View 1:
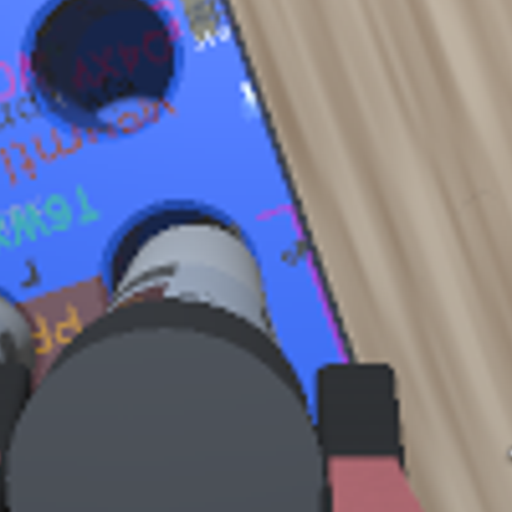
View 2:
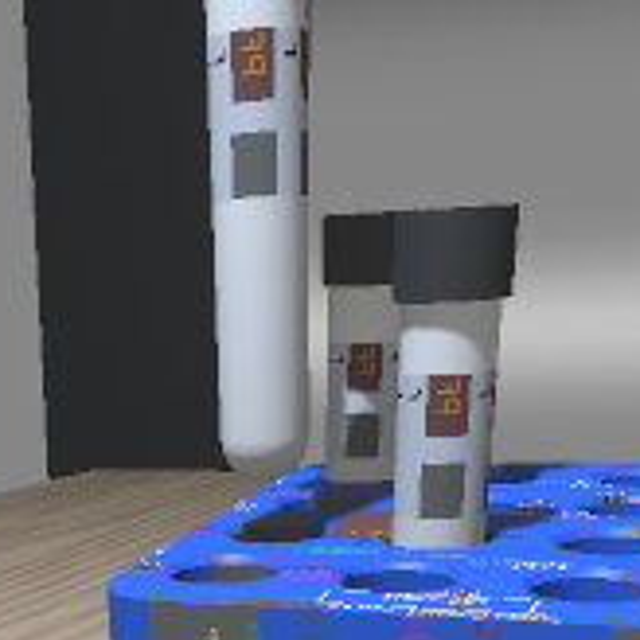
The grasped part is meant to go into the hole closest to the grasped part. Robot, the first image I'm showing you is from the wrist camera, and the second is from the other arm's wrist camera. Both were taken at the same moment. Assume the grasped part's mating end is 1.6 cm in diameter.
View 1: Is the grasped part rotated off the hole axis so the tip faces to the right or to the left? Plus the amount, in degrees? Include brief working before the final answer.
Tip at (196, 284)
50 mm back along its center line: (184, 360)
If it were straight, that would be at (165, 349)
The difference has a component of 18.3 px to the right
At about 11.45 px/mm, that's 18.3 / 11.45 = 1.6 mm
Its tail end leans asin(1.6 / 50) = 2° that way, so its tip points to the left
=> 2° left

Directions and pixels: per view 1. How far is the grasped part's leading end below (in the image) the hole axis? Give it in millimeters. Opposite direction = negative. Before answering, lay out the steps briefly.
Tip at (196, 284), hole at (180, 281)
Gap along the axis ≈ 8.8 mm
Pushed straight in, it lands at (199, 276)
Its miss has a component of 5.0 px toward the top of the picture
Scale that way ≈ 7.89 px/mm
Offset = 5.0 / 7.89 = 0.6 mm
=> -0.6

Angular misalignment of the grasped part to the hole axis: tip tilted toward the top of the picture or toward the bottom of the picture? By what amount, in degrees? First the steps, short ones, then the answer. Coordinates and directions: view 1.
Tip at (196, 284)
50 mm back along its center line: (184, 360)
If it were straight, that would be at (165, 349)
The difference has a component of 10.5 px toward the bottom of the picture
At about 11.3 px/mm, that's 10.5 / 11.3 = 0.9 mm
Its tail end leans asin(0.9 / 50) = 1° that way, so its tip points toward the top of the picture
=> 1° up
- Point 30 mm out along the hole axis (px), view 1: (162, 313)
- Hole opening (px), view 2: (278, 530)
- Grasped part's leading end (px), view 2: (266, 481)
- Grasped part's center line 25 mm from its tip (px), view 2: (263, 331)
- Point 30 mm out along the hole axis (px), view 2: (278, 355)
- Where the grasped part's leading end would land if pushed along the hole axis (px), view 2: (266, 530)

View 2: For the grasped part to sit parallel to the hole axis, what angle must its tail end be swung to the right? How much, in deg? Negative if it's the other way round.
1
